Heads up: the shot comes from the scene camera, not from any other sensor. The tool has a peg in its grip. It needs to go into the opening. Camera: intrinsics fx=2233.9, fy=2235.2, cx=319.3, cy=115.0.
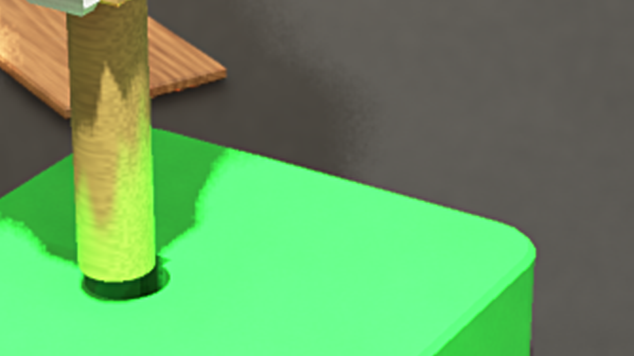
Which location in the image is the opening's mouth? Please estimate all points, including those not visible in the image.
(127, 278)

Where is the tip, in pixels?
(116, 262)

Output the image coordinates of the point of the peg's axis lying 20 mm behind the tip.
(112, 149)

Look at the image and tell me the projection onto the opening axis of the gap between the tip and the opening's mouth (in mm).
4.9

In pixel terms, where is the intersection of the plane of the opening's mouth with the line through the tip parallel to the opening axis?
(117, 289)

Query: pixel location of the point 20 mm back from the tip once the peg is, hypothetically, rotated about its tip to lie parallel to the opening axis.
(112, 148)

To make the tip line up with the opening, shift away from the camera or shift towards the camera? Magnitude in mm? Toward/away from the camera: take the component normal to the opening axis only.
3.3 mm away

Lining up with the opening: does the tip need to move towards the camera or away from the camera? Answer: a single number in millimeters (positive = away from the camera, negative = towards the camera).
3.3

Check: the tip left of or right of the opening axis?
Left

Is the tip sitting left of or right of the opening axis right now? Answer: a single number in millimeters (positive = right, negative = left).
-1.6

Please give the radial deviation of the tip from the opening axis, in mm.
3.6
